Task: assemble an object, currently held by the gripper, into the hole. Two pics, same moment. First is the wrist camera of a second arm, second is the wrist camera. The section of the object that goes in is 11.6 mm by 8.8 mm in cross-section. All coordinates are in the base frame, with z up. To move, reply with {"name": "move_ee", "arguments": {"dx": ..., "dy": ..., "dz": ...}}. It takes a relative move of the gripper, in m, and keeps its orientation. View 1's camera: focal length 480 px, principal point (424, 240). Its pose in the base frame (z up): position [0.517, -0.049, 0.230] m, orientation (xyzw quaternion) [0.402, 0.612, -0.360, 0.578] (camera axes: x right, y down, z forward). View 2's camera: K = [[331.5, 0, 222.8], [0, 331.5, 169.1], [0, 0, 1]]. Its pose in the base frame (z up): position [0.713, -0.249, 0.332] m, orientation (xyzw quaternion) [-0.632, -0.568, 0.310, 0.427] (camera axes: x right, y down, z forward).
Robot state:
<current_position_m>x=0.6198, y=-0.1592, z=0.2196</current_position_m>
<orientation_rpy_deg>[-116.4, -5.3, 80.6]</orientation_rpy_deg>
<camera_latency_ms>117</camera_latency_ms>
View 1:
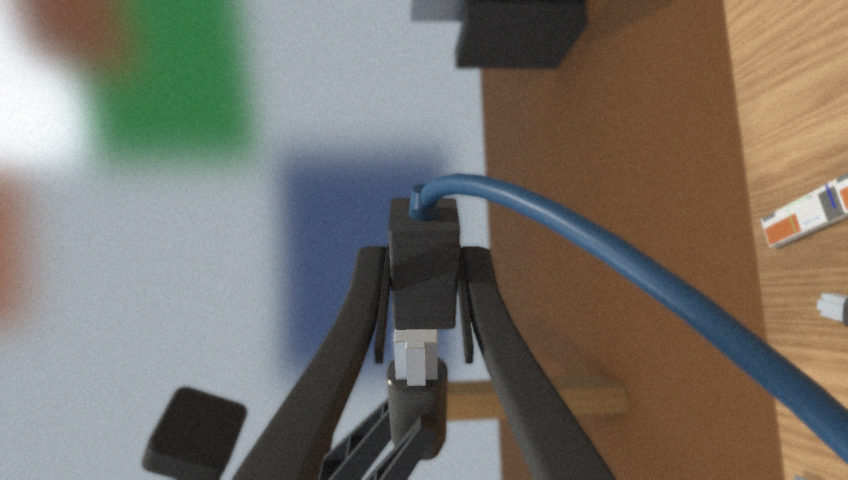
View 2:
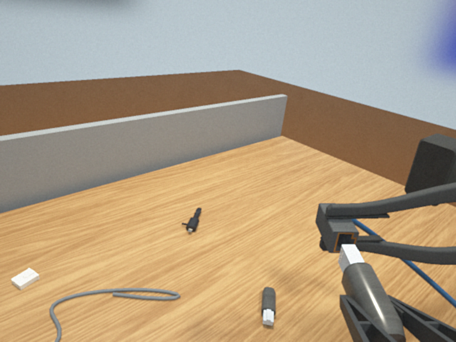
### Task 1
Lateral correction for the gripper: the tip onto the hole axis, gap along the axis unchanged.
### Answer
{"name": "move_ee", "arguments": {"dx": 0.0004, "dy": 0.0029, "dz": -0.0019}}

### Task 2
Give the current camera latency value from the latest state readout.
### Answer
117 ms
